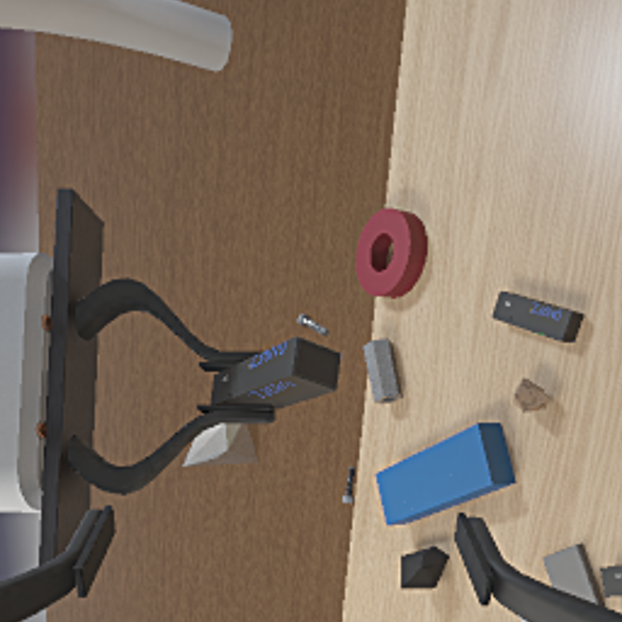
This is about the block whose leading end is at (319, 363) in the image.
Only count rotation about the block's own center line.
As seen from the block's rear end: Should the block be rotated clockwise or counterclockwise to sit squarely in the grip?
Clockwise
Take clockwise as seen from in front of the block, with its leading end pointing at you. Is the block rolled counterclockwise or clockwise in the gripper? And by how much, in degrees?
Clockwise, 7°
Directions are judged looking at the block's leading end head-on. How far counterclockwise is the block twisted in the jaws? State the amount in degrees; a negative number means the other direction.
-7
